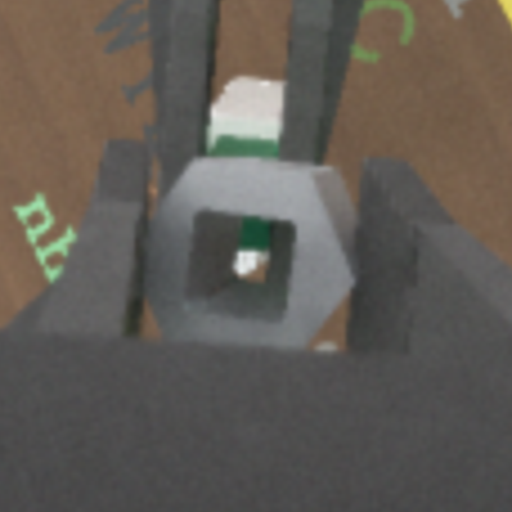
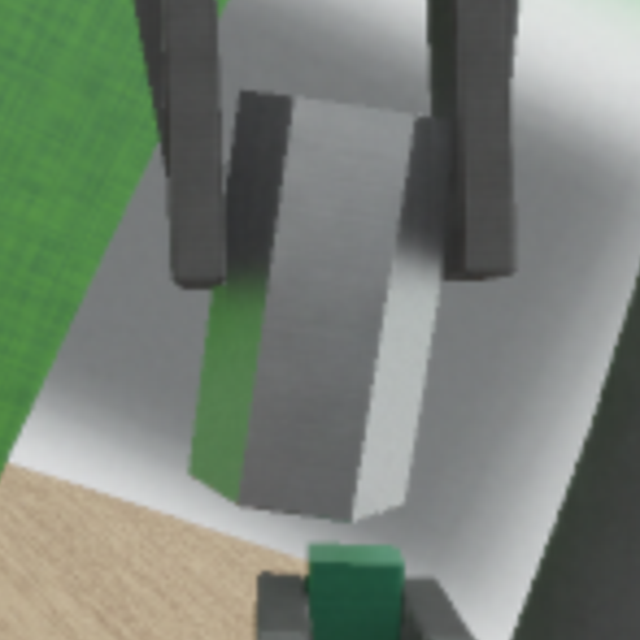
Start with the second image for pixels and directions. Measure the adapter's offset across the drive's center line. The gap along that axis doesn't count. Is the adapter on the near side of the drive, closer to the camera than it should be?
No
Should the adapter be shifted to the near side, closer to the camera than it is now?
Yes
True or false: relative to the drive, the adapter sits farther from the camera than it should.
True
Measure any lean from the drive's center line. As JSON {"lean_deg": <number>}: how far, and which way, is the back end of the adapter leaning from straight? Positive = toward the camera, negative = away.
{"lean_deg": 5}
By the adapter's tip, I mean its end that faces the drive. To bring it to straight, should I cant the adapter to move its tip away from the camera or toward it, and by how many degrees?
Tip toward the camera, 5°
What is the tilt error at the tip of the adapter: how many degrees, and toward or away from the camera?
5° away from the camera
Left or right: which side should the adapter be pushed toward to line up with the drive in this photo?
right
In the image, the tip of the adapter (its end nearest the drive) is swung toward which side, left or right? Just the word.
left
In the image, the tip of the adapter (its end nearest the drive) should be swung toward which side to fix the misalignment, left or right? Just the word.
right
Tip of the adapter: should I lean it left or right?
Right.
